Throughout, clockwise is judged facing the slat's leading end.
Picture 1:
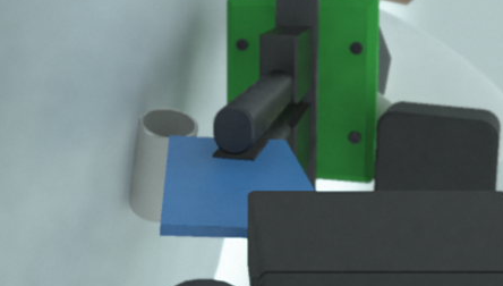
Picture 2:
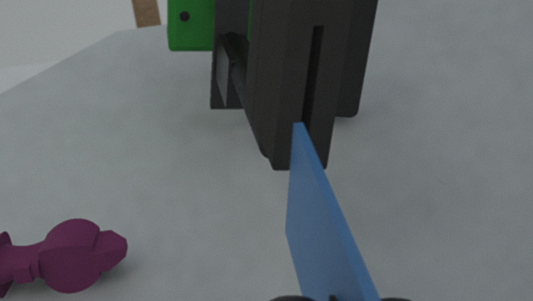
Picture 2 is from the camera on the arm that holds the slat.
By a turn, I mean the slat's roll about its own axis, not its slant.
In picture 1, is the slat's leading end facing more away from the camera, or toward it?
Toward
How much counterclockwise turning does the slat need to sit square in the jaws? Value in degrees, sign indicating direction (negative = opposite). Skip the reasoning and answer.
3
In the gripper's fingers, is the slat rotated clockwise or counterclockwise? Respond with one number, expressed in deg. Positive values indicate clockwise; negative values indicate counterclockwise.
3
